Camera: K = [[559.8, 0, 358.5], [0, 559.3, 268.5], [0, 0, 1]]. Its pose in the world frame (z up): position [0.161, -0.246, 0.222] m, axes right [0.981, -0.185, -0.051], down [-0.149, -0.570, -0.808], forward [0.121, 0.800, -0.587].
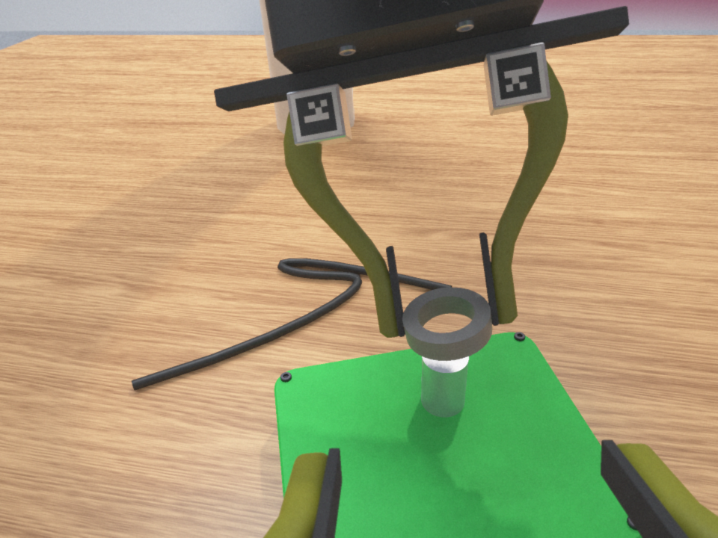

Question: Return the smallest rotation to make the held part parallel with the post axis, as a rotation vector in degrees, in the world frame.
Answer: [4, 8, 0]
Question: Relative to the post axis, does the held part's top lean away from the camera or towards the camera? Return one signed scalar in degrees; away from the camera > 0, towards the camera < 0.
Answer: 1
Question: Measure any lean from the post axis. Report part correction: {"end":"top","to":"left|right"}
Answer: {"end":"top","to":"right"}
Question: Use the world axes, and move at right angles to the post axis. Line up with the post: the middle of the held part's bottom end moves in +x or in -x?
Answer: +x
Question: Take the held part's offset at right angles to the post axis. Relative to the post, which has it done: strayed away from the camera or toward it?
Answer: toward
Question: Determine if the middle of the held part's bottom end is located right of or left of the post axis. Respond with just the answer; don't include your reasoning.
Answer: Right
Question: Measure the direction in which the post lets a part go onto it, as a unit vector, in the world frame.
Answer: [0.00, 0.00, -1.00]
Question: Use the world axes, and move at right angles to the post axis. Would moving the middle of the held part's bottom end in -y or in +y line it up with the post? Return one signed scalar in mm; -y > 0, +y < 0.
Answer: -9
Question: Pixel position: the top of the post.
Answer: (445, 356)
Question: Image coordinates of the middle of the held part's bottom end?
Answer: (448, 331)
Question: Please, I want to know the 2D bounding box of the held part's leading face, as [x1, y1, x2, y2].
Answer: [406, 304, 492, 361]
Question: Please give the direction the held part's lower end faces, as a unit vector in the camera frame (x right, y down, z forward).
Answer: [0.21, 0.81, 0.55]
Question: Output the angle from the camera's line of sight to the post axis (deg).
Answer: 45°
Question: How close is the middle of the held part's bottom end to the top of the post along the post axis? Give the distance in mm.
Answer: 21 mm
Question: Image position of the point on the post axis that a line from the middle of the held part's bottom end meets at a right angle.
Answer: (447, 312)
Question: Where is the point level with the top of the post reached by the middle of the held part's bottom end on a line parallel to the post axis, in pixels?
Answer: (446, 375)
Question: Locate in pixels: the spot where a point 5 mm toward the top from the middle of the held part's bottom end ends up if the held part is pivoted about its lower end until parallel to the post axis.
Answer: (449, 320)
